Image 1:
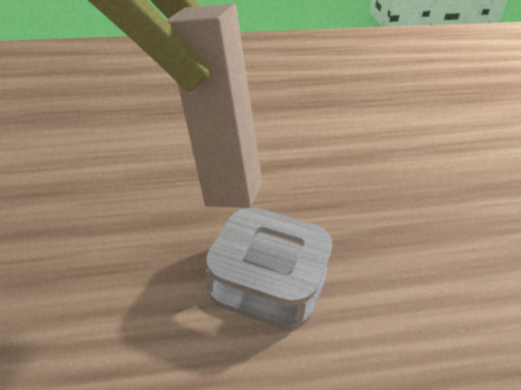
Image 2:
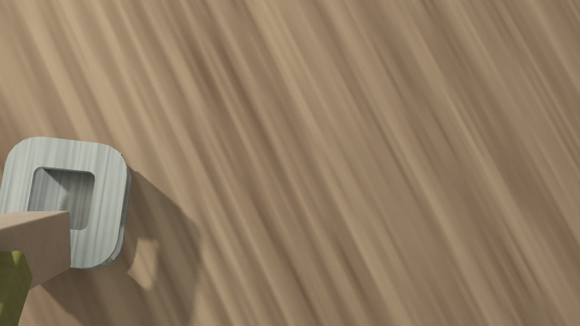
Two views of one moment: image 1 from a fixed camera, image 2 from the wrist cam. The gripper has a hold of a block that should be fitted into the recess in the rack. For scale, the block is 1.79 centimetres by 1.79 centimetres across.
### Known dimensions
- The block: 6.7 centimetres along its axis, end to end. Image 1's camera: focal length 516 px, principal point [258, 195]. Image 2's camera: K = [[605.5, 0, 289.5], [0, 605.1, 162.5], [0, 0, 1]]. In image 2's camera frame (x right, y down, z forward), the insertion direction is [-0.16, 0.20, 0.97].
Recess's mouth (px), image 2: [60, 198]
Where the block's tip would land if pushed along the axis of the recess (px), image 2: [58, 245]
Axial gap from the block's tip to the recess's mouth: 25.2 mm
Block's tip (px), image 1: [234, 194]
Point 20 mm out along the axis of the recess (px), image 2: [48, 189]
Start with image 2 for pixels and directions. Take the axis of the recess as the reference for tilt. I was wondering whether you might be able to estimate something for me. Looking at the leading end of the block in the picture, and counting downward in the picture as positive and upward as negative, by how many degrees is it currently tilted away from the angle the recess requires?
-12.2°
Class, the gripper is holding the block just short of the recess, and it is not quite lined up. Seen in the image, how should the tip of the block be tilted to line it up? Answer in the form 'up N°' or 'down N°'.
down 12.2°
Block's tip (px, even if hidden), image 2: [41, 240]
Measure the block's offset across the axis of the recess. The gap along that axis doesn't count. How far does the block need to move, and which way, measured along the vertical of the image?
16.8 mm toward the top
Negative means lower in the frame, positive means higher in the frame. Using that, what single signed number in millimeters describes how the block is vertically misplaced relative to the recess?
-16.8 mm
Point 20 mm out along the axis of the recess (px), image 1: [277, 213]
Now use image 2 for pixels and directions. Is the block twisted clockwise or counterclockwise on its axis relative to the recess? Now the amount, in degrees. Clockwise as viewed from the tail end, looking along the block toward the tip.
6.9° counterclockwise
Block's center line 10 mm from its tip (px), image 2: [29, 244]
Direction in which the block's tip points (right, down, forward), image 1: [0.13, 0.84, 0.53]
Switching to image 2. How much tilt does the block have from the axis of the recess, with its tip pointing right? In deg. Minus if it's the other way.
6.4
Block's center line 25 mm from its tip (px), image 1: [223, 134]
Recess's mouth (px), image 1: [273, 249]
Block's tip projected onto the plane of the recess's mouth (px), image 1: [233, 240]
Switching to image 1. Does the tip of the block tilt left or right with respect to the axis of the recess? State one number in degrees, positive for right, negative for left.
10.1
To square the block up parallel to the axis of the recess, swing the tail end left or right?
Right
